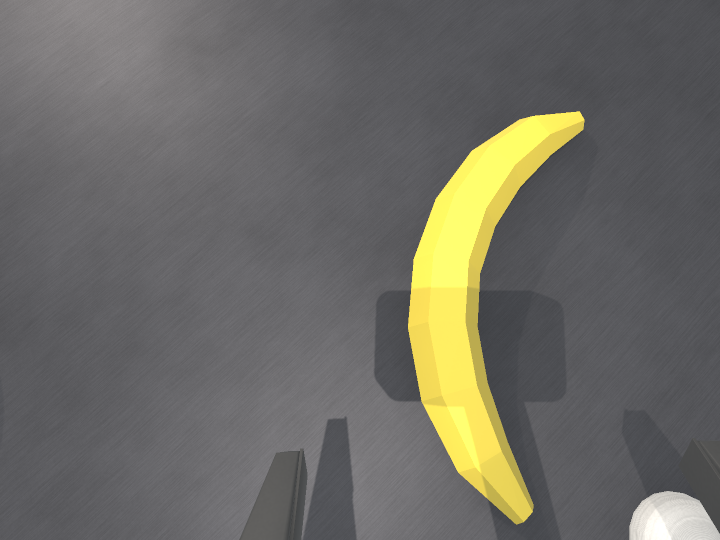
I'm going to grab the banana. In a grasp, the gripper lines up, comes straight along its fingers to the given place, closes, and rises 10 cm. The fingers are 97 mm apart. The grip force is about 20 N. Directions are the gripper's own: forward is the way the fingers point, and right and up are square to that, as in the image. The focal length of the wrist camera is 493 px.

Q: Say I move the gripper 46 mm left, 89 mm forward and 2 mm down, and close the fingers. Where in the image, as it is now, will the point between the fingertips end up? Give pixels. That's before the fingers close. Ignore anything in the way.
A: (332, 275)

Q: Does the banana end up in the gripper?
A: No

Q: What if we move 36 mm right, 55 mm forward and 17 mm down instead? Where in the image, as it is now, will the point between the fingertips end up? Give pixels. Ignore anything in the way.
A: (553, 353)

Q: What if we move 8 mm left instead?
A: (462, 457)
